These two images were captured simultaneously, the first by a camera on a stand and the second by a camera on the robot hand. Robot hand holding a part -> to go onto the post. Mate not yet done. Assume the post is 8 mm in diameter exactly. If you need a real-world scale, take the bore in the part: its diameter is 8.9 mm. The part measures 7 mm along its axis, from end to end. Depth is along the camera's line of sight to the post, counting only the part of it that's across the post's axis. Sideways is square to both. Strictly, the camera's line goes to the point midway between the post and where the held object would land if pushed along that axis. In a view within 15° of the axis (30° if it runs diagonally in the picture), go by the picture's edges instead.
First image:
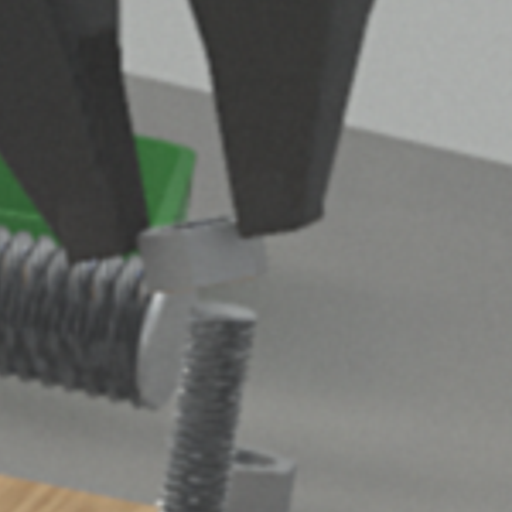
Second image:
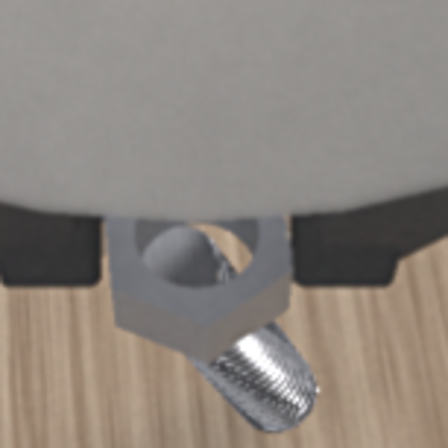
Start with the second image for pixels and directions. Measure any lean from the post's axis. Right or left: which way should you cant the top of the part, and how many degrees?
Left, 16 degrees

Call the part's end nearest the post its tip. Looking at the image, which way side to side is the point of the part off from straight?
Left

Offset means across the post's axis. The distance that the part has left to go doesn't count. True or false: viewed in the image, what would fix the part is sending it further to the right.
False

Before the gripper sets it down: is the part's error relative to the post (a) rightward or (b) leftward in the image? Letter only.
a

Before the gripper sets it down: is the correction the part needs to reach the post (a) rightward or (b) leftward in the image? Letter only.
b

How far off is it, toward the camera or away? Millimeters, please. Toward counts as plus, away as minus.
+3 mm

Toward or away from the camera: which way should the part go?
Away from the camera

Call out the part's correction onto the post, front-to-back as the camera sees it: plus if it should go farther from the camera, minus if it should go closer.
+3 mm
